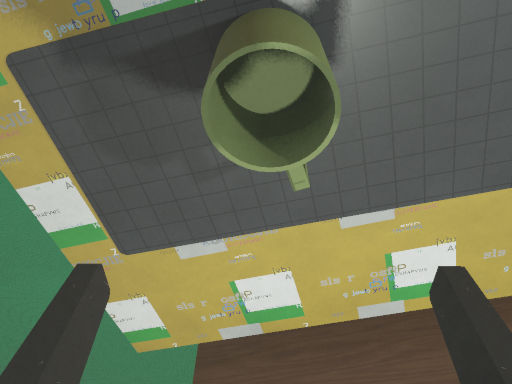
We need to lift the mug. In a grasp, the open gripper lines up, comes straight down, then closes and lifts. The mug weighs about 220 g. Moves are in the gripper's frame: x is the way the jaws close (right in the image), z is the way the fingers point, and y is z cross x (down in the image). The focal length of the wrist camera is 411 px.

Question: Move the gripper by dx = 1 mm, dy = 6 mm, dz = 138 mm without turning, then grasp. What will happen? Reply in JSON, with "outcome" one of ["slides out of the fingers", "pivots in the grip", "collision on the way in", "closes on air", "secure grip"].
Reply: {"outcome": "secure grip"}

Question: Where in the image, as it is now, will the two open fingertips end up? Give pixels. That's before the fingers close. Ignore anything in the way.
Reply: (180, 115) and (357, 114)

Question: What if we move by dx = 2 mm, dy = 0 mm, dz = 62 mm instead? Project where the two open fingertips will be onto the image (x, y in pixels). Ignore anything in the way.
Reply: (153, 174) and (391, 174)

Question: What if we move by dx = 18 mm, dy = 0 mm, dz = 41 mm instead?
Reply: (181, 202) and (445, 203)

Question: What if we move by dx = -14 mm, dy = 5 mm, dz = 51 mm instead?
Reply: (112, 196) and (358, 197)
